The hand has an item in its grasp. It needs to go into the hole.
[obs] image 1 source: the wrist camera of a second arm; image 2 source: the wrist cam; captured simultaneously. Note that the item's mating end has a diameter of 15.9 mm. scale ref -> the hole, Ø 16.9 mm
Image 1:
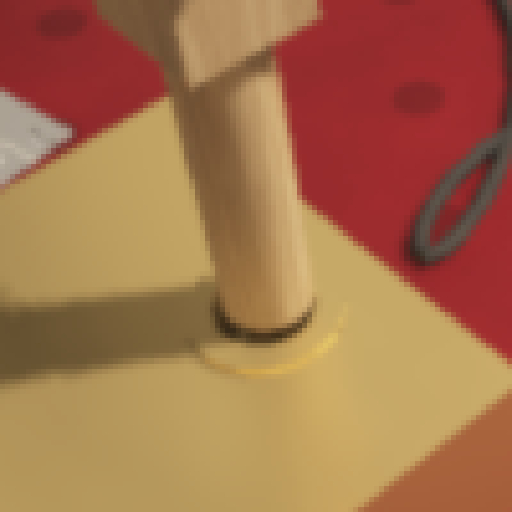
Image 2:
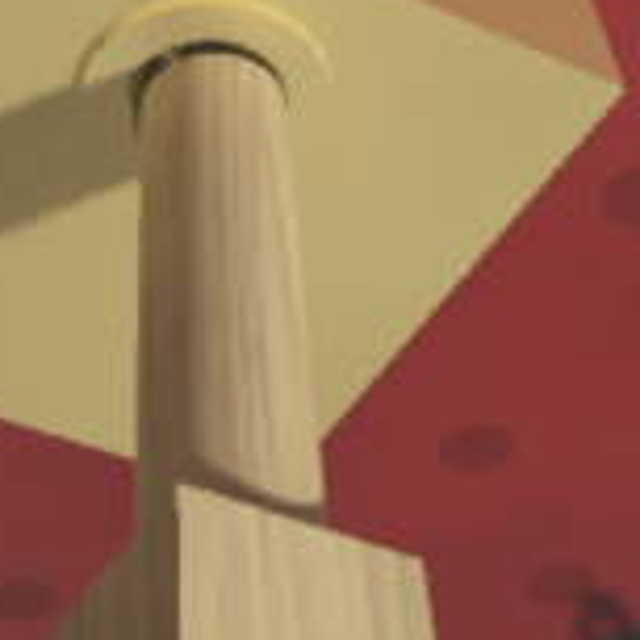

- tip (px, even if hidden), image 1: [269, 302]
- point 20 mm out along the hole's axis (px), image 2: [210, 237]

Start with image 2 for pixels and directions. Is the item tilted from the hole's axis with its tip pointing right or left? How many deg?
0 degrees
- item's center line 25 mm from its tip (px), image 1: [247, 197]
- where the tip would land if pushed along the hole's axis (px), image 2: [212, 96]
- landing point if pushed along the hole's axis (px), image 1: [269, 303]
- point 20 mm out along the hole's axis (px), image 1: [245, 223]
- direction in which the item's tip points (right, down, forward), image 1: [0.02, 0.60, 0.80]
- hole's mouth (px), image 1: [263, 306]
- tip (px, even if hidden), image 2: [212, 97]

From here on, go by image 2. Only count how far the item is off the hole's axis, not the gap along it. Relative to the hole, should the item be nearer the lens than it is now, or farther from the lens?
Farther

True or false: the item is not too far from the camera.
True
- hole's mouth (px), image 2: [205, 103]
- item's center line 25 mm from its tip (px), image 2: [219, 270]

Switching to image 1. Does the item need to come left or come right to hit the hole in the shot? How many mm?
Left, 1.1 mm

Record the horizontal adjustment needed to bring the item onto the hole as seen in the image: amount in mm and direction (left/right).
1.1 mm left
